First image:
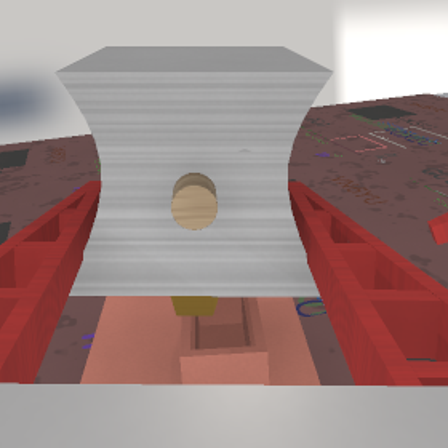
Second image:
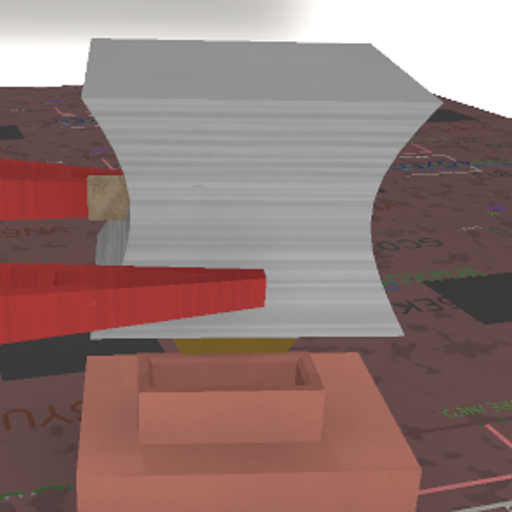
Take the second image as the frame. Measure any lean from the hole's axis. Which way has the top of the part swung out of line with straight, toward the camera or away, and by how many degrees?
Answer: Toward the camera, 4°
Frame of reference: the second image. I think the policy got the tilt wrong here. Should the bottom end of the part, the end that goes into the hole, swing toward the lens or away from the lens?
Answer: toward
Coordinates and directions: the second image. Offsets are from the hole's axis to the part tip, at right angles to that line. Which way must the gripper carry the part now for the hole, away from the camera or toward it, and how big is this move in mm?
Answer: Toward the camera, 6 mm.
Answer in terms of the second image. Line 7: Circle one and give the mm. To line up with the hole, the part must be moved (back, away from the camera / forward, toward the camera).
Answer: Forward, toward the camera, 6 mm
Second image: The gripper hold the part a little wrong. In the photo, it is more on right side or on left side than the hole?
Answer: Right side
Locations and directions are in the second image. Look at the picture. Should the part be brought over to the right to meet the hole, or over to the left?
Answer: left
